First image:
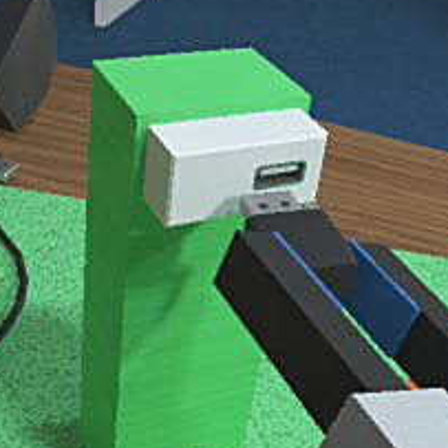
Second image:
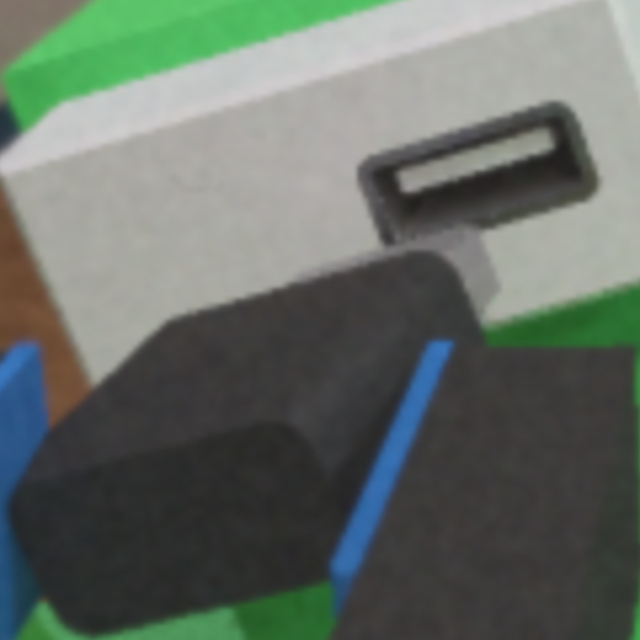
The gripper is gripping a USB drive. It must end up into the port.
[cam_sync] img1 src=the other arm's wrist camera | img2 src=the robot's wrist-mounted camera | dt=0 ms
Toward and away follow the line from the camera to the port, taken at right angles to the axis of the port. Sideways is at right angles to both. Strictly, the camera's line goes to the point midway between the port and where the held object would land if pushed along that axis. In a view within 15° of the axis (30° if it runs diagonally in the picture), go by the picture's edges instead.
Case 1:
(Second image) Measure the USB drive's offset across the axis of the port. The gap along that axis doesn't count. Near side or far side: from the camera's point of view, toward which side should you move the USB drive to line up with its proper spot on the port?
Near side
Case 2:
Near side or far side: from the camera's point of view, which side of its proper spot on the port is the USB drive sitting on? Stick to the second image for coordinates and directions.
Far side
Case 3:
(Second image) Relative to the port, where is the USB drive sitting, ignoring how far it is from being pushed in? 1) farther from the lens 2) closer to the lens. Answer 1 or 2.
1
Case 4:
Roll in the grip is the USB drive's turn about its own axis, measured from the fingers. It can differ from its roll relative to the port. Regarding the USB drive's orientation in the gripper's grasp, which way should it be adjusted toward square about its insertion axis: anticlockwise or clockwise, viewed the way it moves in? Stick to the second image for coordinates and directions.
Clockwise
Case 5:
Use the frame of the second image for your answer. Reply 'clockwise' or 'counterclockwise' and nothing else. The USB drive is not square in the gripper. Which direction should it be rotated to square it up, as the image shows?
clockwise
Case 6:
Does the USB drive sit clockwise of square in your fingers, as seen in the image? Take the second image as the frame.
No
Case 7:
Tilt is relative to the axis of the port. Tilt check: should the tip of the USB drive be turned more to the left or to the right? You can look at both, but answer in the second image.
left
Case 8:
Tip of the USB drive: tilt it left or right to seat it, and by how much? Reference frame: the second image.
Left by 7°
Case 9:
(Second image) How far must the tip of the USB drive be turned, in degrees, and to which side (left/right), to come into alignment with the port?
7 degrees, left
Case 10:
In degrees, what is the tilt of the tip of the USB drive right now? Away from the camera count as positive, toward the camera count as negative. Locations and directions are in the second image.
-6°
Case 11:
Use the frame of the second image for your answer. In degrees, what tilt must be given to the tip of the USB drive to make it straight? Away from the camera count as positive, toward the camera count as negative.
+6°
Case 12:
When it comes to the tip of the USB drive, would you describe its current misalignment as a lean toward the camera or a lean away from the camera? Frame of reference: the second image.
Toward
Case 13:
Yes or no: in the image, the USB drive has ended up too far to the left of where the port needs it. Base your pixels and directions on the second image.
Yes
